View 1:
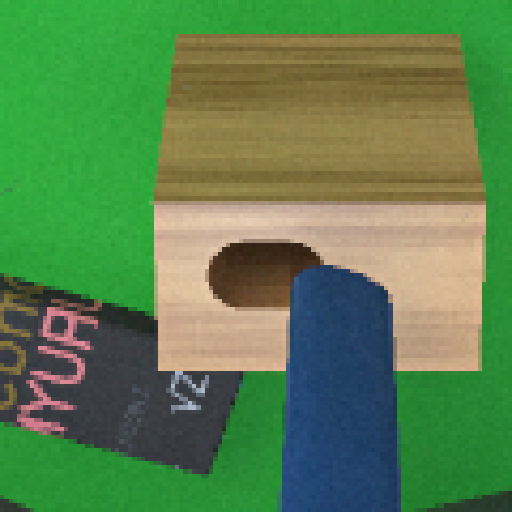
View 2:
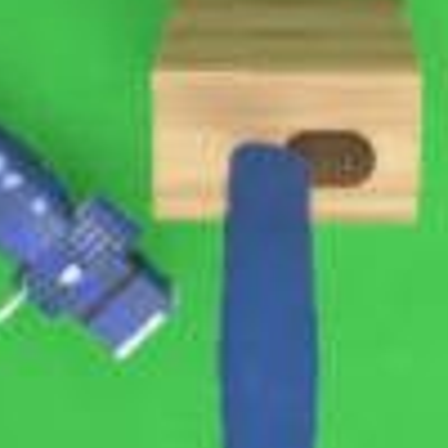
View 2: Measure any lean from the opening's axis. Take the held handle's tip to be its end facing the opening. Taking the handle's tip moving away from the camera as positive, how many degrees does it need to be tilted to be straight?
4°
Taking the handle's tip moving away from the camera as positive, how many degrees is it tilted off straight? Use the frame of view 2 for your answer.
-4°
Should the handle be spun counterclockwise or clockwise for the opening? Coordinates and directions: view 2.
Counterclockwise
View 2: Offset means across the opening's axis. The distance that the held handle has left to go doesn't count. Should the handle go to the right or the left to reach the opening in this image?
The right
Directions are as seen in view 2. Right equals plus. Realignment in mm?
8.5 mm
